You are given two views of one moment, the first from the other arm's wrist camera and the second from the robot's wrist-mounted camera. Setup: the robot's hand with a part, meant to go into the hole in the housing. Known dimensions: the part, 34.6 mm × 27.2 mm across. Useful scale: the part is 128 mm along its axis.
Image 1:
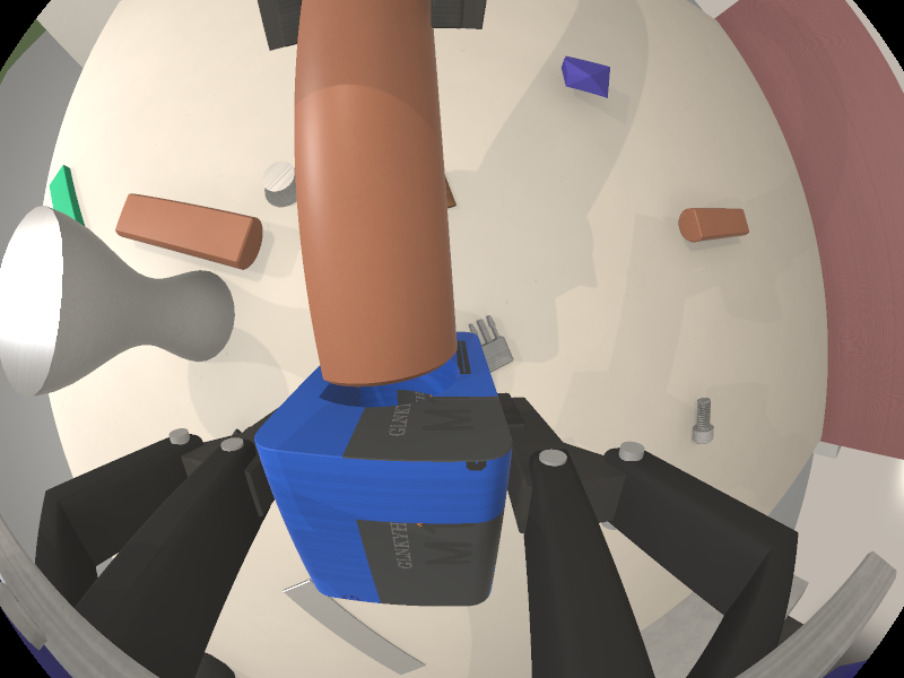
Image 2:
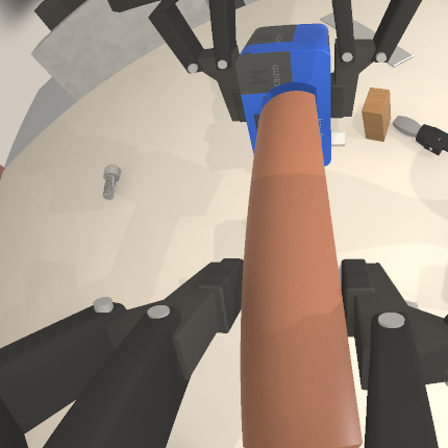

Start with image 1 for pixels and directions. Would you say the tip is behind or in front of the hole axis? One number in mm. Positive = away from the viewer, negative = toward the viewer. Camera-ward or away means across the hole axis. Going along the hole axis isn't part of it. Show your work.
Image 1: tip at (383, 356), hole at (382, 370)
Image 2: tip at (295, 121), hole at (295, 115)
Let g be the gap along the axis, d the offset away from image 1's camera, and s the offset to the right in image 1
s ≈ 0.4 mm
In image 1 it looks 3.3 mm out along the axis: 0.93 g + 0.37 d = 3.3
In image 2 it looks 3.3 mm out along the axis: 0.54 g + 0.78 d + 0.31 s = 3.3
Solving: g = 2.7 mm, d = 2.2 mm
Answer: +2.2

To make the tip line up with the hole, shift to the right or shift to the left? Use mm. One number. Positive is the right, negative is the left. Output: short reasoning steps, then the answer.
Tip at (383, 356), hole at (382, 370)
Gap along the axis ≈ 2.7 mm
Pushed straight in, it lands at (383, 367)
Its miss has a component of 1.7 px to the right
Scale that way ≈ 4.29 px/mm
Offset = 1.7 / 4.29 = 0.4 mm
Answer: -0.4

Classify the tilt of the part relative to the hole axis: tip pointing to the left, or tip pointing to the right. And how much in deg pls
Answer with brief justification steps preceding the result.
Tip at (383, 356)
50 mm back along its center line: (361, 137)
If it were straight, that would be at (379, 137)
The difference has a component of 17.6 px to the left
At about 4.56 px/mm, that's 17.6 / 4.56 = 3.9 mm
Its rear end leans asin(3.9 / 50) = 4° that way, so its tip points to the right
Answer: 4 deg right
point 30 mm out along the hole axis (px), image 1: (376, 235)
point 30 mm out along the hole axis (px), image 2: (291, 155)
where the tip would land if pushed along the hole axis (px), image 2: (296, 118)
